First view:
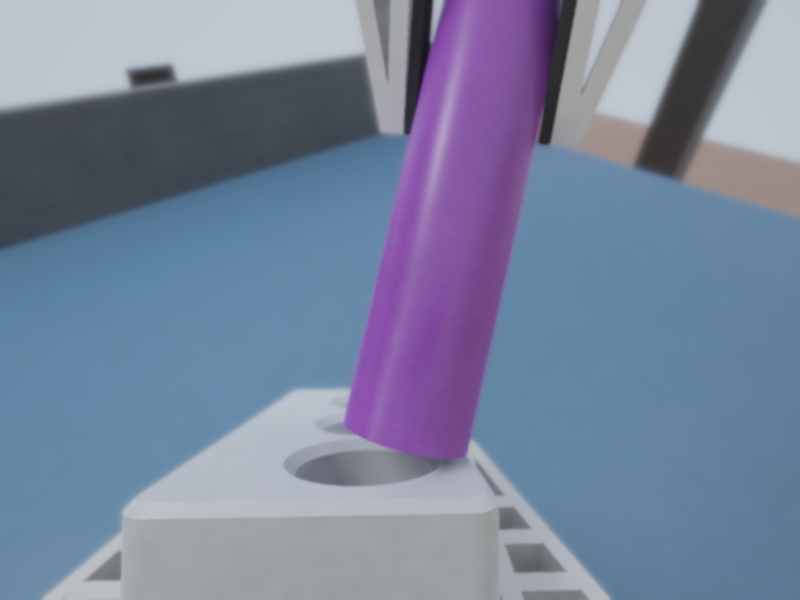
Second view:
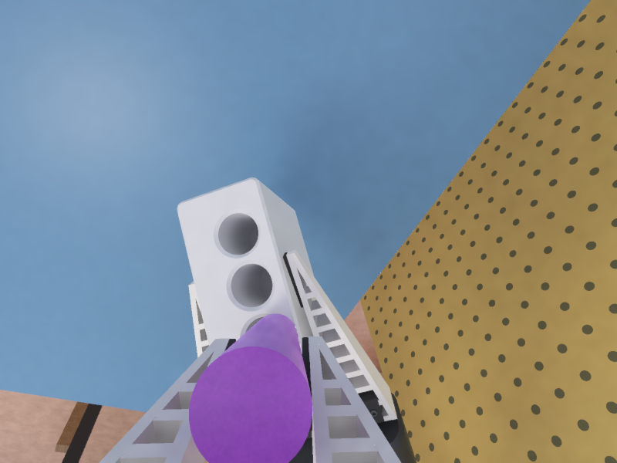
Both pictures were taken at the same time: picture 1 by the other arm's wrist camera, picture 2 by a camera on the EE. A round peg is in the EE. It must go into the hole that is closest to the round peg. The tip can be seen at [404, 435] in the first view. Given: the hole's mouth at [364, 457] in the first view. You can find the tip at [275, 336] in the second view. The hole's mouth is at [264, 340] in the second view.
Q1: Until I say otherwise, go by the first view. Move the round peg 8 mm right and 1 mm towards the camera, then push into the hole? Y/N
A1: No. That move goes the wrong way. Tilt the round peg's rear end 14° left, pivoting on its tip. Move the round peg 8 mm left and 1 mm towards the camera. Then slide it straight in.
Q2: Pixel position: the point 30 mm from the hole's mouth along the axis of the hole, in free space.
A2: [363, 294]
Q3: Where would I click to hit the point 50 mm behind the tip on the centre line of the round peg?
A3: [463, 178]
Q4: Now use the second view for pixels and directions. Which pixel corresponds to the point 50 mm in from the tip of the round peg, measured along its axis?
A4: [270, 351]
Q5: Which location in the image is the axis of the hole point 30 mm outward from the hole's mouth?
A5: [245, 353]
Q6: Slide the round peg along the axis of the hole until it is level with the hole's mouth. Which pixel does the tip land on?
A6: [276, 334]
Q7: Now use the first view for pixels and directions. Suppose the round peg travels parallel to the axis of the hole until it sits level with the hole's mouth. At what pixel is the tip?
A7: [405, 455]
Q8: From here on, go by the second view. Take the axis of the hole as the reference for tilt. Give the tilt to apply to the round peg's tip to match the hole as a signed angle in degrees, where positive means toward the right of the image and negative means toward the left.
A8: +13°
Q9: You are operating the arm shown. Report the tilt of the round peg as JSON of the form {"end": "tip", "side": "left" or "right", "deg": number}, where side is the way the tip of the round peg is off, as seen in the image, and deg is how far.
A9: {"end": "tip", "side": "left", "deg": 13}
